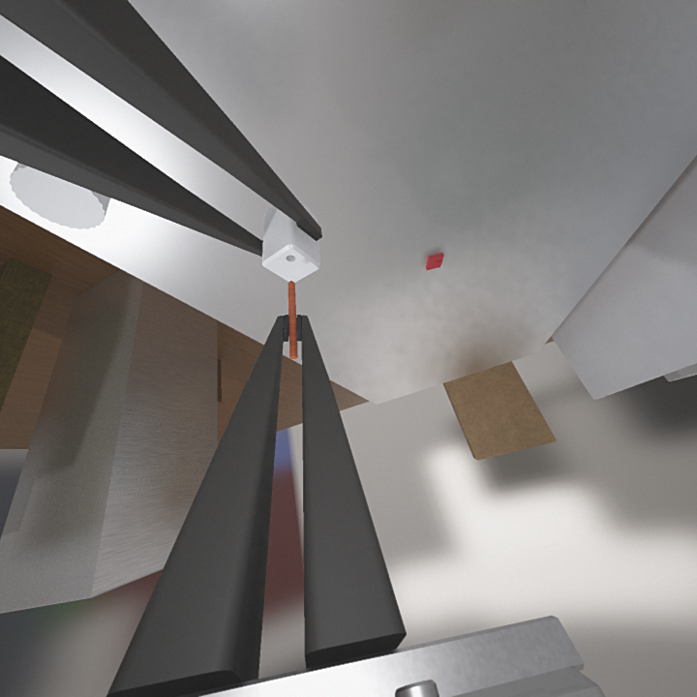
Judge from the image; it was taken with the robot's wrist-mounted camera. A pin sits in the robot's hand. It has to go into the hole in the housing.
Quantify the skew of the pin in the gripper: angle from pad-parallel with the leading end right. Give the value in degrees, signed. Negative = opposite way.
-1

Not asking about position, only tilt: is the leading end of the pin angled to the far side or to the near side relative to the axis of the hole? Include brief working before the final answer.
If it were straight, the pin would be seen about 54° from end-on
It's seen about 51° from end-on
Its back end leans 54 - 51 = 3° to the near side, so its leading end points to the far side
Answer: Far side

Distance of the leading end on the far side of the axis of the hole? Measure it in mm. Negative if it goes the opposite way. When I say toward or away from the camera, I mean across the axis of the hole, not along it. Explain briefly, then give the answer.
Leading end at [291, 281], hole at [290, 258]
Gap along the axis ≈ 9.4 mm
Pushed straight in, it lands at [291, 268]
Its miss has a component of 9.7 px to the far side
Scale that way ≈ 1.18 px/mm
Offset = 9.7 / 1.18 = 8.2 mm
Answer: 8.2

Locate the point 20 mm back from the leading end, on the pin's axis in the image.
[292, 311]

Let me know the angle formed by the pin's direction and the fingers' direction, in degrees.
31

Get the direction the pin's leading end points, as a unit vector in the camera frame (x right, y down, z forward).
[-0.11, -0.90, 0.43]

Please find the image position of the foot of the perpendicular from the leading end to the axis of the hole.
[291, 272]

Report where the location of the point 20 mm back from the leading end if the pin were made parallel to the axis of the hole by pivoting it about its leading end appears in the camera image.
[291, 312]
